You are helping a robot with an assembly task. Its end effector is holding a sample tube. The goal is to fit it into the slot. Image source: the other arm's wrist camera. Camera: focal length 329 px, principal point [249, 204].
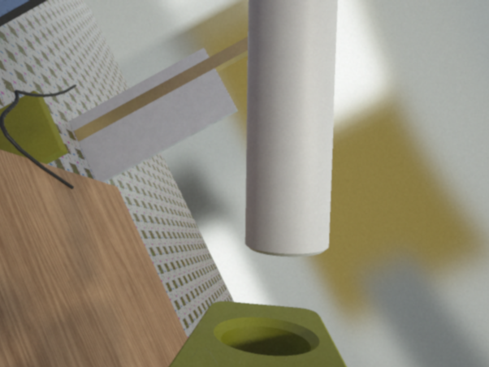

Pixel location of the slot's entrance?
[266, 333]
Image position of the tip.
[286, 247]
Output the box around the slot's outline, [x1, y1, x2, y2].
[221, 319, 311, 352]
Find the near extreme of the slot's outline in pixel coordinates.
[263, 351]
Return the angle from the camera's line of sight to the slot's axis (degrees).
71.1 degrees
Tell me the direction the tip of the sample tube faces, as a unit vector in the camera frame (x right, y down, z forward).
[-0.01, 1.00, 0.10]
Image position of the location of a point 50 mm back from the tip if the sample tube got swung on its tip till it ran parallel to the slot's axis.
[299, 61]
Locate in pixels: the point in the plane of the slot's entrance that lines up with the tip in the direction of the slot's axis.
[279, 333]
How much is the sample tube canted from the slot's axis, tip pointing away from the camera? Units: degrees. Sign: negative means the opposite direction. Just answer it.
8.1
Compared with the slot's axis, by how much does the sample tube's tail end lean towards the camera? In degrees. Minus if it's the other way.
8.1
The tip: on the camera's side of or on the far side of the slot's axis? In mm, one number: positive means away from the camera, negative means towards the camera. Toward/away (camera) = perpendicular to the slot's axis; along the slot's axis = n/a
1.2
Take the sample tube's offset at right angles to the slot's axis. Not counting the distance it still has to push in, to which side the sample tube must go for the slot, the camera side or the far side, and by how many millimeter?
To the camera side, 1.2 mm.
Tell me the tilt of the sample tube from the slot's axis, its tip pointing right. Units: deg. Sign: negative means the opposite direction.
2.8
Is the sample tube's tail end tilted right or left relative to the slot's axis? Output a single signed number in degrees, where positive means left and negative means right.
2.8
